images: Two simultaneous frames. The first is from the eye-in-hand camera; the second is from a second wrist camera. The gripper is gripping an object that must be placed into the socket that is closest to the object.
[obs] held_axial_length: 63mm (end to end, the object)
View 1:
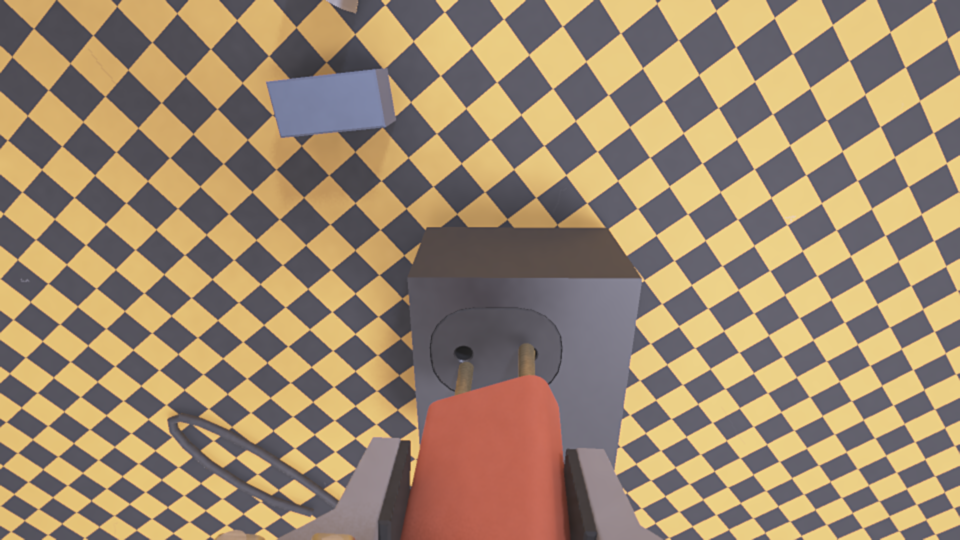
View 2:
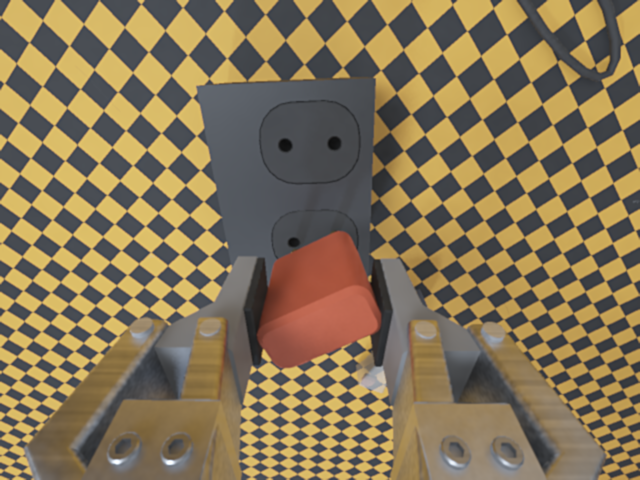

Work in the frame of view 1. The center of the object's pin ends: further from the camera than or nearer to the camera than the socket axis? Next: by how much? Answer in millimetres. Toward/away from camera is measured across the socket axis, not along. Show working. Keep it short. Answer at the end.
View 1: tip at [495, 357], socket at [495, 354]
View 2: tip at [314, 243], socket at [315, 242]
Let g be the gap along the axis, d the offset away from view 1's camera, and s the offset to the right in view 1
s ≈ 0.0 mm
In view 1 it looks 0.9 mm out along the axis: 0.56 g + 0.83 d = 0.9
In view 2 it looks 0.7 mm out along the axis: 0.47 g - 0.88 d + 0.1 s = 0.7
Solving: g = 1.6 mm, d = 0.0 mm
Answer: 0.0 mm
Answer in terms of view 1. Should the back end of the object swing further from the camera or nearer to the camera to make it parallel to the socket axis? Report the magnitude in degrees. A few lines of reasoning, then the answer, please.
Tip at [495, 357]
50 mm back along its center line: [485, 523]
If it were straight, that would be at [497, 504]
The difference has a component of 20.6 px further from the camera
At about 3.59 px/mm, that's 20.6 / 3.59 = 5.7 mm
Its back end leans asin(5.7 / 50) = 7° that way, so its tip points nearer to the camera
Answer: nearer, 7°
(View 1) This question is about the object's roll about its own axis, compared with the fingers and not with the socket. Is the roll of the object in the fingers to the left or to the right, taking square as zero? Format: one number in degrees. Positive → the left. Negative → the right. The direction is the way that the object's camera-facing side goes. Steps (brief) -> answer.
Across its tip, its midline runs from [460, 368] to [533, 346]
Square in the fingers, that would run from [456, 354] to [535, 360]
So it's rolled about 27° to the left
Answer: 27
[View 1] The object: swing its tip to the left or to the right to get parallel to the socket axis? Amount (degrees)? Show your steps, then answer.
Tip at [495, 357]
50 mm back along its center line: [485, 523]
If it were straight, that would be at [497, 504]
The difference has a component of 13.2 px to the left
At about 5.05 px/mm, that's 13.2 / 5.05 = 2.6 mm
Its back end leans asin(2.6 / 50) = 3° that way, so its tip points to the right
Answer: left, 3°
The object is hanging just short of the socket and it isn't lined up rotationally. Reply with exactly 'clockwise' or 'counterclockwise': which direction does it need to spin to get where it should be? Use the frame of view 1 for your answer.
clockwise
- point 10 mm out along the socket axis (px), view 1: [496, 375]
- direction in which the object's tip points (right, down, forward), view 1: [0.06, -0.50, 0.86]
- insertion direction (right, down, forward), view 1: [0.01, -0.40, 0.92]
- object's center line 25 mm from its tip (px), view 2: [316, 268]
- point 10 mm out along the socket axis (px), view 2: [314, 253]
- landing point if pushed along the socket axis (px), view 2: [315, 242]
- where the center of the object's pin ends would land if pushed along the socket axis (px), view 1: [495, 354]
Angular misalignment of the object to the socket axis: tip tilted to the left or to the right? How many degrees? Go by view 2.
left, 2°
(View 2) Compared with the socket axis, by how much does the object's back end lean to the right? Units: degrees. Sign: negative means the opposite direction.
2
